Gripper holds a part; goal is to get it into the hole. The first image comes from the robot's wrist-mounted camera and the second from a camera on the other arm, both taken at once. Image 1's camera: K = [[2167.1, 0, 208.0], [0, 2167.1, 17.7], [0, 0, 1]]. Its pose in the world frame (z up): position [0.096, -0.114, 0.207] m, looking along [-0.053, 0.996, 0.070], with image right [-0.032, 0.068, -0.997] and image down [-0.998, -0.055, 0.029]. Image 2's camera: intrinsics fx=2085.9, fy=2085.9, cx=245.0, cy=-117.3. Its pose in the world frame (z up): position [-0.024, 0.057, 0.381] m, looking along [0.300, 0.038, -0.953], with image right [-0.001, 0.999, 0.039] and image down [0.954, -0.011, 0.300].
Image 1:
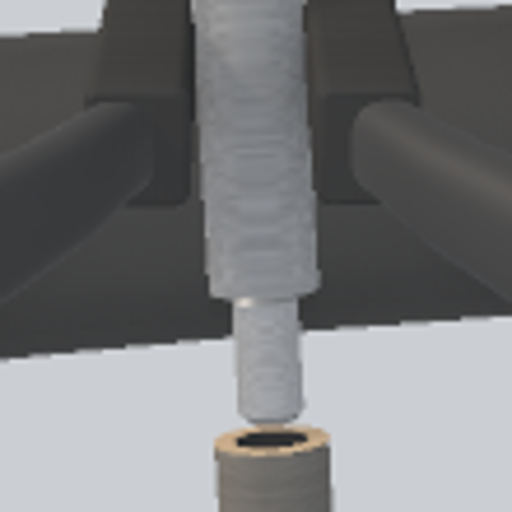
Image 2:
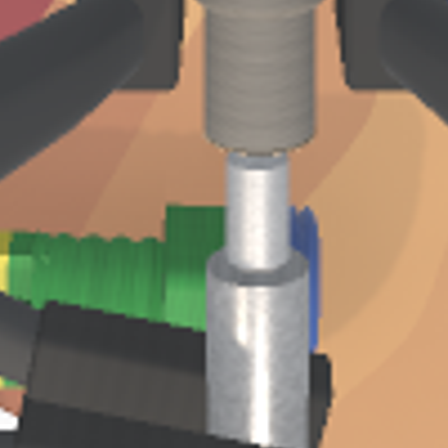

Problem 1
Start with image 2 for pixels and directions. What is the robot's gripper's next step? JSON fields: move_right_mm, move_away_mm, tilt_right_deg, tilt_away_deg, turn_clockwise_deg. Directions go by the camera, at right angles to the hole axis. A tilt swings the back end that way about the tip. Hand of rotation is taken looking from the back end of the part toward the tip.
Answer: {"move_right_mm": 0.1, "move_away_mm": -0.1, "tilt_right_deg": 0, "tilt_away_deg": 0, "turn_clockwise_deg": 0}
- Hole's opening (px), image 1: (271, 439)
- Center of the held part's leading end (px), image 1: (271, 420)
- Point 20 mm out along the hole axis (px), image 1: (257, 201)
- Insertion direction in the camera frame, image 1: [0.06, 1.00, 0.05]
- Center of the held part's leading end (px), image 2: (258, 148)
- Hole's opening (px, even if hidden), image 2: (259, 131)
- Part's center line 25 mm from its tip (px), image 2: (257, 405)
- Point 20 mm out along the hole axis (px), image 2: (259, 339)
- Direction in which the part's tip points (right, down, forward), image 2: [0.00, -0.96, -0.27]
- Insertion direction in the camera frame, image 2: [0.00, -0.96, -0.27]
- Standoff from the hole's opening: 1.7 mm
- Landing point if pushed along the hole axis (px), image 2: (258, 131)
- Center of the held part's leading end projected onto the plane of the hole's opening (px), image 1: (273, 440)
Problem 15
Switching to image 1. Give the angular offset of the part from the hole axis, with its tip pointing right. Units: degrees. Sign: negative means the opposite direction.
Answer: 0
